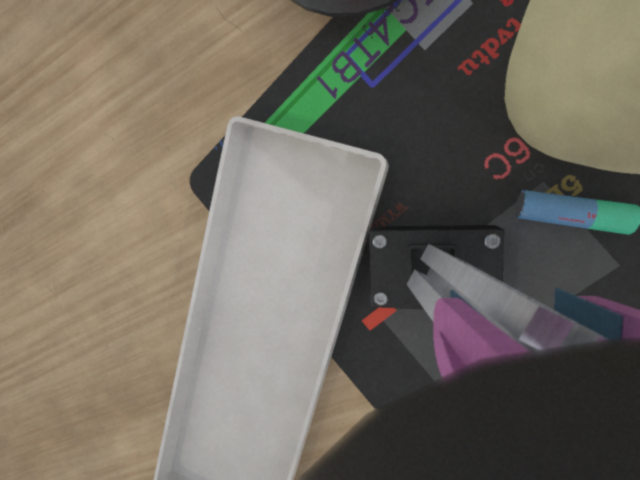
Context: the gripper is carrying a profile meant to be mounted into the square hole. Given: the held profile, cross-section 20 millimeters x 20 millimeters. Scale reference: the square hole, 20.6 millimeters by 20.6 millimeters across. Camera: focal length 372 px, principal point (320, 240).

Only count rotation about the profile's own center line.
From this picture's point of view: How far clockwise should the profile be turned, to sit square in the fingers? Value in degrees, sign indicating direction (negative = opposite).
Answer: -28

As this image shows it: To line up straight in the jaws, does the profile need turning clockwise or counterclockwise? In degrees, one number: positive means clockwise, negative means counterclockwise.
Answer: -28
